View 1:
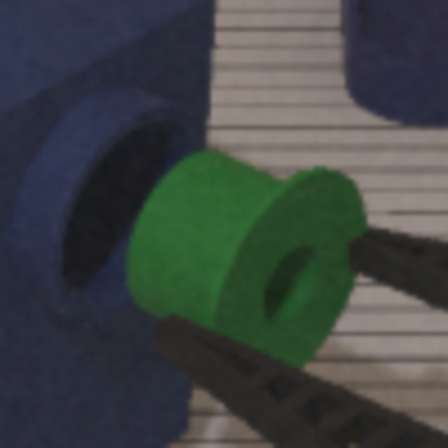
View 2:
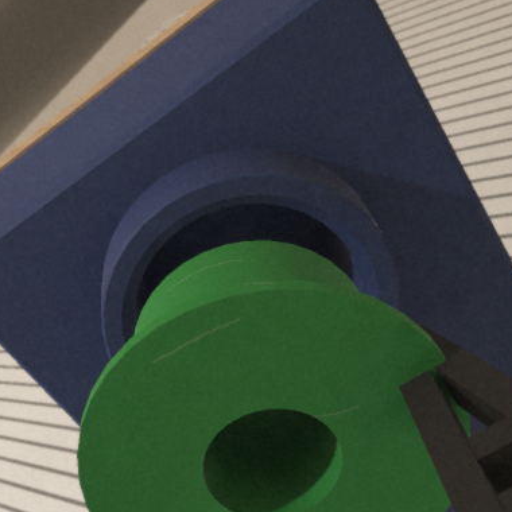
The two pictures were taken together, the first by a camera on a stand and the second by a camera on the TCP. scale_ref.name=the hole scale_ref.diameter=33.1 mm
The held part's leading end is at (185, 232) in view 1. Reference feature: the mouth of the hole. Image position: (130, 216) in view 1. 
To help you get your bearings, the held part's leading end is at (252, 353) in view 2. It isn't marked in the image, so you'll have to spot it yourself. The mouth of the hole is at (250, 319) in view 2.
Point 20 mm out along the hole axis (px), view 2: (269, 396)
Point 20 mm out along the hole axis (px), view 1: (215, 259)
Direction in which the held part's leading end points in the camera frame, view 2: [-0.01, -0.58, 0.81]

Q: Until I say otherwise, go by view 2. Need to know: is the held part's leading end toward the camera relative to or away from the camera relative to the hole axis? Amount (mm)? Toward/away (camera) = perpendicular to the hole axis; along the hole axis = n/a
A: Toward, 2.4 mm
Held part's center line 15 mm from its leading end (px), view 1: (250, 264)
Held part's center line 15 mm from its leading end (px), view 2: (263, 418)
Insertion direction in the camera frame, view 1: [-0.74, -0.43, 0.53]
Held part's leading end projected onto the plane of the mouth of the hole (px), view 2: (241, 307)

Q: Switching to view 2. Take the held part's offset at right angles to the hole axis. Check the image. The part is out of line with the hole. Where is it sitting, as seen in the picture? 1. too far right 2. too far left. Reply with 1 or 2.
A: 2

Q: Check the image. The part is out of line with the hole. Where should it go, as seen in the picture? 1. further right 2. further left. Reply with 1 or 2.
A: 1
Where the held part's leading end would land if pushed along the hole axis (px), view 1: (130, 204)
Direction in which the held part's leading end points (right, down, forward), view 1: [-0.72, -0.42, 0.55]

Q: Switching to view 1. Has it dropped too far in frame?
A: No

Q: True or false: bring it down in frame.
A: True
